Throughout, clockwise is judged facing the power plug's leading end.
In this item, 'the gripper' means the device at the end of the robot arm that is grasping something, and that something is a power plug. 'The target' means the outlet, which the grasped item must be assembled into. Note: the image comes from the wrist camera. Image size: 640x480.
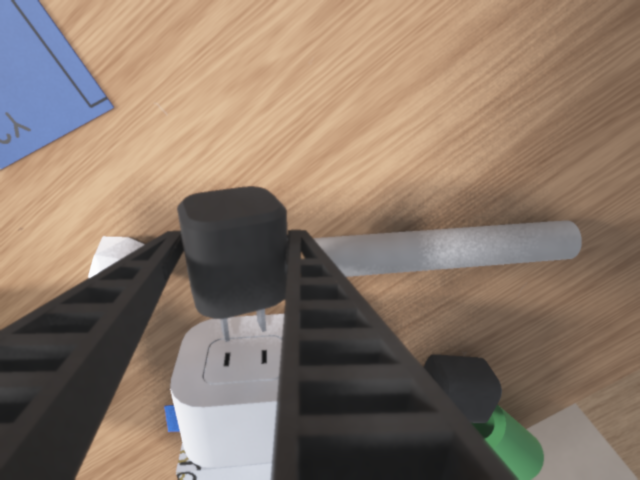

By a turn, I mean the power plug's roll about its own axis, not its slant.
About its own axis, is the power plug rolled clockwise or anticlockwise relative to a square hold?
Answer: clockwise
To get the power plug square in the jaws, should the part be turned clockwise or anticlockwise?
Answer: anticlockwise
